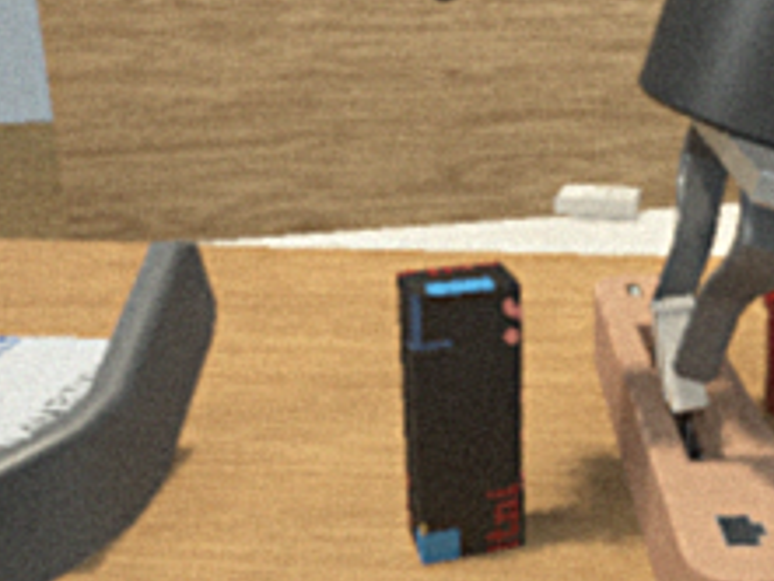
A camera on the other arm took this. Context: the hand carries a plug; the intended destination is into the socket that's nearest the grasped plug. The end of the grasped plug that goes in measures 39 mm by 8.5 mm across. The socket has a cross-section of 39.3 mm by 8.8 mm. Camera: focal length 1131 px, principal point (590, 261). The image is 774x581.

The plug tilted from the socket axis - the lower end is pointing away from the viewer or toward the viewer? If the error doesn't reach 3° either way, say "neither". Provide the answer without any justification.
toward
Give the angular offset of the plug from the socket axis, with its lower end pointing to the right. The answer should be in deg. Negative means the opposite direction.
+12
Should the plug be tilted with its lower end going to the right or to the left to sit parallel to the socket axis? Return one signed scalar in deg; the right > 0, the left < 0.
-12
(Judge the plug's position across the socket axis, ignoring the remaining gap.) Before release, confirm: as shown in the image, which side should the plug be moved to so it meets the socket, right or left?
Right
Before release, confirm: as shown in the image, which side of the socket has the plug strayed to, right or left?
Left
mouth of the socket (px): (691, 423)
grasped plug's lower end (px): (685, 401)
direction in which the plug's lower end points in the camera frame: [0.16, 0.99, -0.03]
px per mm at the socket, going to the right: 4.0
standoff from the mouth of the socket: 7.9 mm
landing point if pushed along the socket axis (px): (684, 429)
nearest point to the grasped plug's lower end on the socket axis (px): (693, 395)
